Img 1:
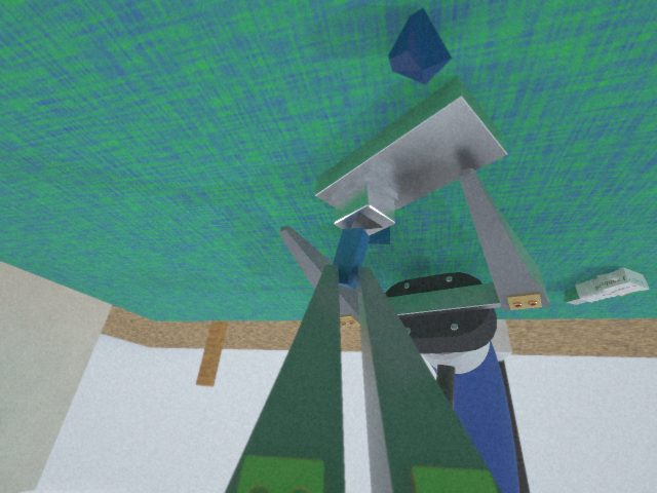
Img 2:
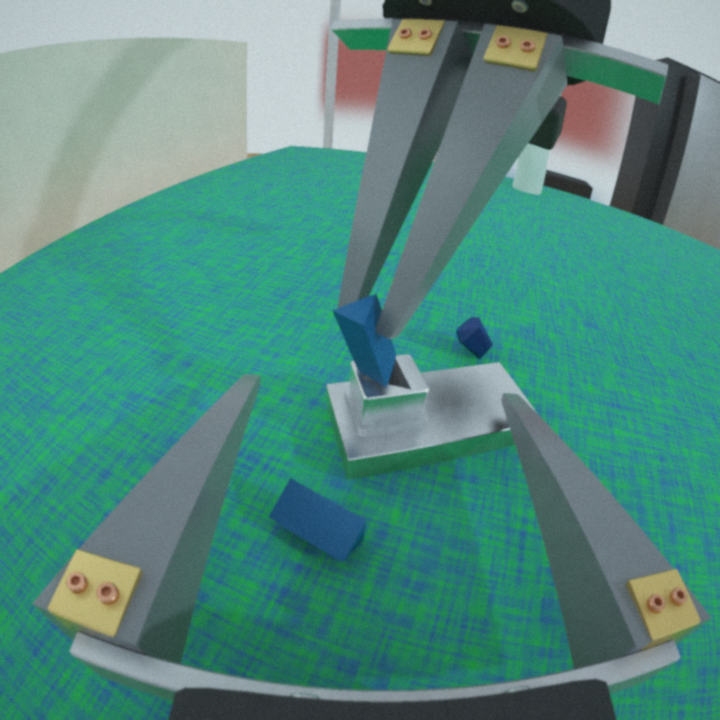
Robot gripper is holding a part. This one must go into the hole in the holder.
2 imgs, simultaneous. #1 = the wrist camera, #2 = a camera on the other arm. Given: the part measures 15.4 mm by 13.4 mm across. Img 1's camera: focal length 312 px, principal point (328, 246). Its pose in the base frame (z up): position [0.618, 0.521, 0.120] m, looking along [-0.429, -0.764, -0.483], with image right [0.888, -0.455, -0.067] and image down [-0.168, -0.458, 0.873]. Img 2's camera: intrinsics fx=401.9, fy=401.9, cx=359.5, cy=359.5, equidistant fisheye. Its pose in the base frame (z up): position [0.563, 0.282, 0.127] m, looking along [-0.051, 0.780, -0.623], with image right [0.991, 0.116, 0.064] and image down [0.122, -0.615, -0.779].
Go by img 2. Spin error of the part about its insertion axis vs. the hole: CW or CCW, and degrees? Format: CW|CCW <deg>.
CW 32
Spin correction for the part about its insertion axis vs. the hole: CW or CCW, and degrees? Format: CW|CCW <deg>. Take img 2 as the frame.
CCW 32
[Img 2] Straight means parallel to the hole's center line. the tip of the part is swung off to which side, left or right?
right
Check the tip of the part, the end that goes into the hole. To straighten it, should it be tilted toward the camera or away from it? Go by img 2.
Toward the camera
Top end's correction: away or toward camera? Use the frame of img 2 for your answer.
away
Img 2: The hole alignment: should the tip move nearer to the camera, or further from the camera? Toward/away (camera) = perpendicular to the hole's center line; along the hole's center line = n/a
Further
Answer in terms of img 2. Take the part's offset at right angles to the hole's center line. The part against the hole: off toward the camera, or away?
toward the camera
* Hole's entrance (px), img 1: (364, 223)
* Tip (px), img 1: (359, 231)
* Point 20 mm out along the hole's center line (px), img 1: (363, 258)
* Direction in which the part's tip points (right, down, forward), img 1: [0.29, -0.93, 0.21]
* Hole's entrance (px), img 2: (389, 374)
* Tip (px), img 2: (380, 370)
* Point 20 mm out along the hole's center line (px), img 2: (395, 330)
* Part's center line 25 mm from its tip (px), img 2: (360, 319)
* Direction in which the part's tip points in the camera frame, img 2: [0.28, 0.68, 0.67]
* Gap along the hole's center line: 0.28 cm
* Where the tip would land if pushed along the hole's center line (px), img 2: (379, 376)
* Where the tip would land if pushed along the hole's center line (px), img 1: (359, 227)
